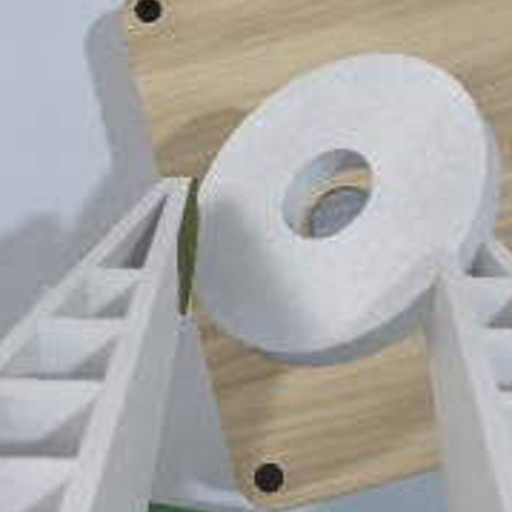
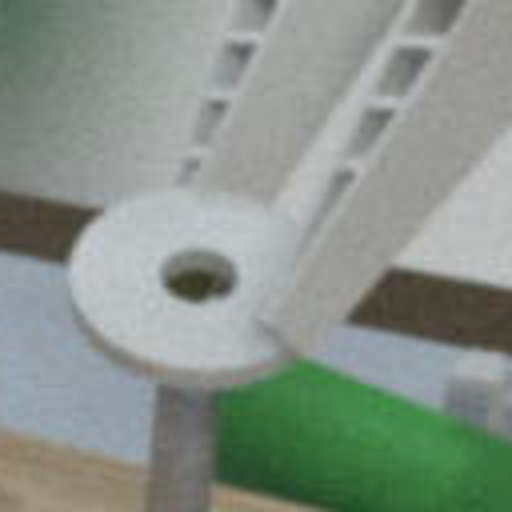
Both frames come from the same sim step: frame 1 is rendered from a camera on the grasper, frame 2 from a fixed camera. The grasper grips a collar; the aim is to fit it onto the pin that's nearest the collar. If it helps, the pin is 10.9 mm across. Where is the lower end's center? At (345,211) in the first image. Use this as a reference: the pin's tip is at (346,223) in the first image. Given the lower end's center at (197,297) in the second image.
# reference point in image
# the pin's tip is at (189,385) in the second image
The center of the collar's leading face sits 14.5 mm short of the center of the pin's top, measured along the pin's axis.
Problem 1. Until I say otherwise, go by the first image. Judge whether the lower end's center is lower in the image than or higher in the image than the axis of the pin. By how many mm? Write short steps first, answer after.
Lower end at (345,211), pin at (346,223)
Gap along the axis ≈ 14.5 mm
Pushed straight on, it lands at (352,226)
Its miss has a component of 3.3 px toward the bottom of the picture
Scale that way ≈ 7.1 px/mm
Offset = 3.3 / 7.1 = 0.5 mm
=> 0.5 mm lower
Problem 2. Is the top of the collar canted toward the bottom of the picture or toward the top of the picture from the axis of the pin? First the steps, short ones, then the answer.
Lower end at (345,211)
10 mm back along its center line: (305,172)
If it were straight, that would be at (339,200)
The difference has a component of 31.0 px toward the top of the picture
At about 8.31 px/mm, that's 31.0 / 8.31 = 3.7 mm
Its top leans asin(3.7 / 10) = 22° that way, so its lower end points toward the bottom of the picture
=> up
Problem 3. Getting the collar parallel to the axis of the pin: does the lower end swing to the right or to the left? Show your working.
Lower end at (345,211)
10 mm back along its center line: (305,172)
If it were straight, that would be at (339,200)
The difference has a component of 35.2 px to the left
At about 8.4 px/mm, that's 35.2 / 8.4 = 4.2 mm
Its top leans asin(4.2 / 10) = 25° that way, so its lower end points to the right
=> left
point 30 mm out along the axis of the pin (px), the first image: (328,188)
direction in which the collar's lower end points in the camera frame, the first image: [0.52, 0.50, 0.69]
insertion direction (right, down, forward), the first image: [0.12, 0.17, 0.98]
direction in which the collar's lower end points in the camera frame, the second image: [-0.03, 0.66, 0.75]
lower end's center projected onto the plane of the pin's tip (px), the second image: (188,384)
